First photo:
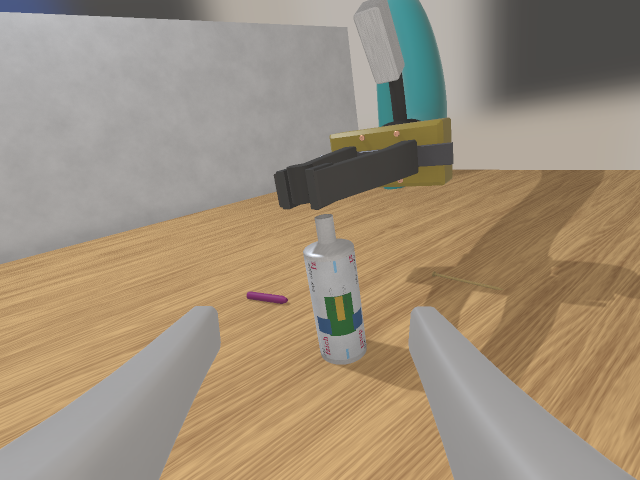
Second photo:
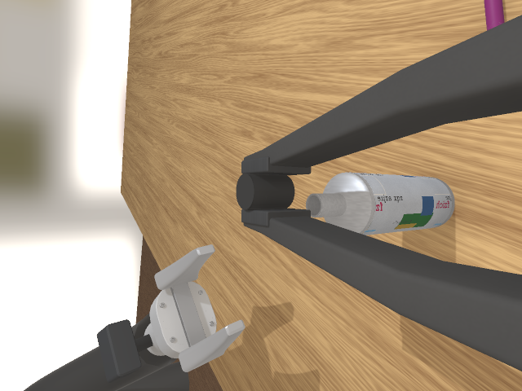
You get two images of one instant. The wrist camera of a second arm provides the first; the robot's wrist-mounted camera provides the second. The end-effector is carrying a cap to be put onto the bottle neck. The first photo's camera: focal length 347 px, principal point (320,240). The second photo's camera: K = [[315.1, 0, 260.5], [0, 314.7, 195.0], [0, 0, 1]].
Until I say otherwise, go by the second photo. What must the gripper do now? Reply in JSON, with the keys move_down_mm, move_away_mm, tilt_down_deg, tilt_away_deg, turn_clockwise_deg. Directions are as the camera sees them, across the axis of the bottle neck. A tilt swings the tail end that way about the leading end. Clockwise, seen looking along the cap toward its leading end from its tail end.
{"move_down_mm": 7.2, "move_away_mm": -7.9, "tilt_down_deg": 0, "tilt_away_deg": 0, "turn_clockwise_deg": 0}
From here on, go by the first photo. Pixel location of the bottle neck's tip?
(323,216)
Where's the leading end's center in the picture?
(305,201)
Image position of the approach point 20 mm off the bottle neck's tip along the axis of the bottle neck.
(319,187)
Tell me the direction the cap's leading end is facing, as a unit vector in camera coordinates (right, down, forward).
[0.15, 0.94, 0.31]
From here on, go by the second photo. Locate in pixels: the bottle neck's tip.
(313,205)
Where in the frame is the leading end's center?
(284,191)
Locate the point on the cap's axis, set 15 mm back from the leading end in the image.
(260,191)
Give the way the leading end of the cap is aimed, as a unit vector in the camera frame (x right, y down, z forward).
[0.84, 0.00, 0.54]
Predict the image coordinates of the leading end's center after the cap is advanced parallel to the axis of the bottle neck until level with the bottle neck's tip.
(303,191)
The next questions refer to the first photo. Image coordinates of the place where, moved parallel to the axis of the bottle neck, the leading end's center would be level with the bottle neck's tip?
(308,219)
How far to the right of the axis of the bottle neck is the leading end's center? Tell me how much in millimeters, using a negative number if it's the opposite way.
-10.5
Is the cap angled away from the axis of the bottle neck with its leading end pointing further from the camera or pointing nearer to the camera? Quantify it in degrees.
Further, 0.2°
